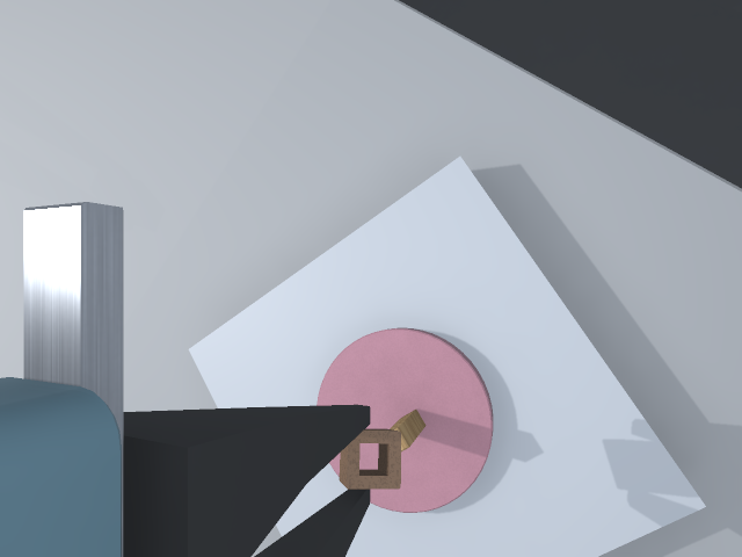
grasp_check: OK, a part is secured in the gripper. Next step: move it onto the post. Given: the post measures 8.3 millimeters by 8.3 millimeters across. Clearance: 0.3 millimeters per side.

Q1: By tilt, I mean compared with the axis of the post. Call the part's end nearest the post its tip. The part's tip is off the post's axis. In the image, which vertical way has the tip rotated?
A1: Down

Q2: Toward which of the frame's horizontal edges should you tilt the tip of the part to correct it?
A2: Toward the top edge

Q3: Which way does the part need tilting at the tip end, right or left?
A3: Right

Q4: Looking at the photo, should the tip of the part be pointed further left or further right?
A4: It should be pointed further right.

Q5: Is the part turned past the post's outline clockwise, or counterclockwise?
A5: clockwise

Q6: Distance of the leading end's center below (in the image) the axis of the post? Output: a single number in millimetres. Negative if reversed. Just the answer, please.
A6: -3.8
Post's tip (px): (394, 443)
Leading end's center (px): (364, 454)
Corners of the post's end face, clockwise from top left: (381, 439), (397, 430), (406, 447), (391, 456)
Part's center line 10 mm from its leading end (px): (371, 457)
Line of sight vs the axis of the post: 21°
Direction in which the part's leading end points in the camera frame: [-0.21, 0.26, 0.94]
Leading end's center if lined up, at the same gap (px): (372, 467)
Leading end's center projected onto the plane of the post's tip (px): (388, 432)
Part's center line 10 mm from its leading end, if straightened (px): (354, 464)
